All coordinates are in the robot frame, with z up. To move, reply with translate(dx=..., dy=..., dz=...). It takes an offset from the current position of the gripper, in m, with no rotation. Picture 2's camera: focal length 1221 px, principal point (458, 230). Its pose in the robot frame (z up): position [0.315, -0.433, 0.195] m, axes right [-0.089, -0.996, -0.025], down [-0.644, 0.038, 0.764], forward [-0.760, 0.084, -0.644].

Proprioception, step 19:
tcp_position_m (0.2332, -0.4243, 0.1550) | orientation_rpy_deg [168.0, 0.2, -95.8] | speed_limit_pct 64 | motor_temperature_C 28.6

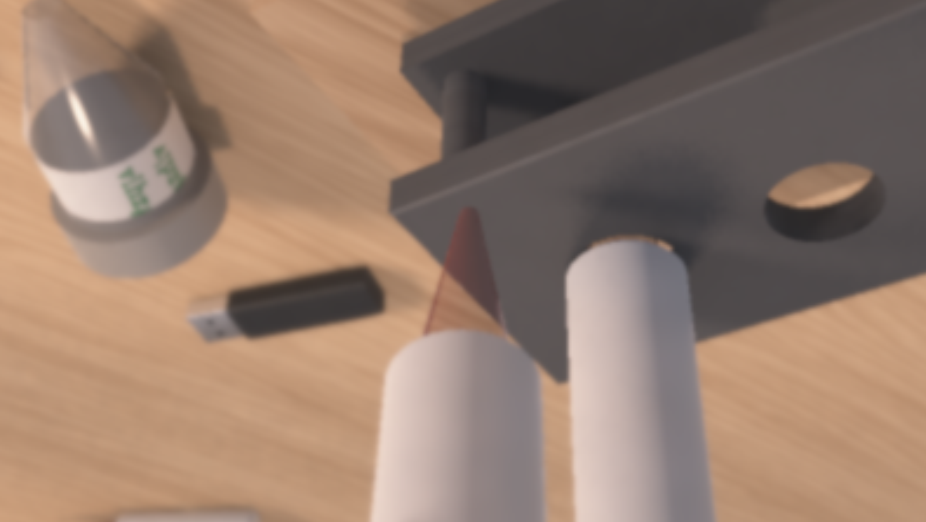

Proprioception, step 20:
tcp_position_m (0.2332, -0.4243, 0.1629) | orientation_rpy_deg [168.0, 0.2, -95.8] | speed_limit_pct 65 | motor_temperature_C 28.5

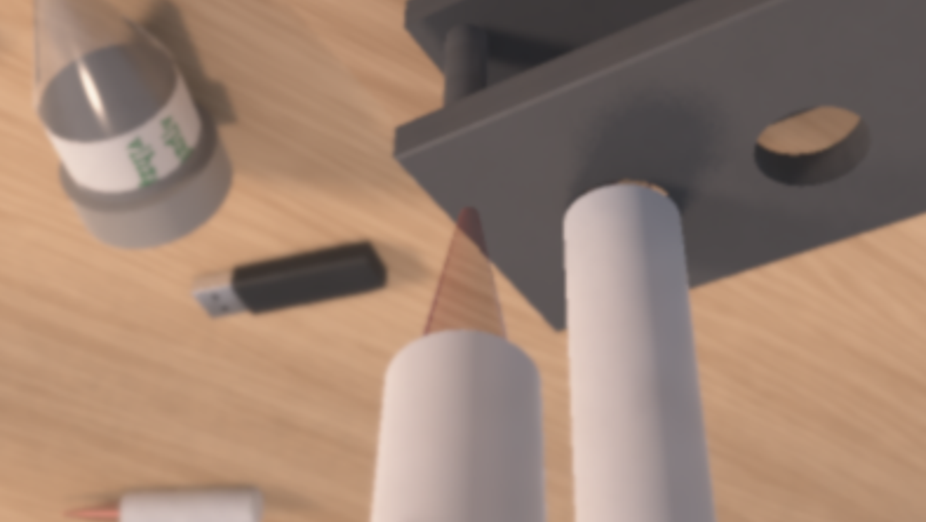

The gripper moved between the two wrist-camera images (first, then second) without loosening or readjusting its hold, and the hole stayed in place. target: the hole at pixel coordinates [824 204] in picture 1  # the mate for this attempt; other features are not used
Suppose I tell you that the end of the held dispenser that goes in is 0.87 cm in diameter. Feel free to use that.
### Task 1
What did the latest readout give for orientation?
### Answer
[168.0, 0.2, -95.8]

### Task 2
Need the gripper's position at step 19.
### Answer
(0.2332, -0.4243, 0.1550)

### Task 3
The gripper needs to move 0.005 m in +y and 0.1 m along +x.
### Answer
translate(dx=0.1000, dy=0.0050, dz=0.0000)
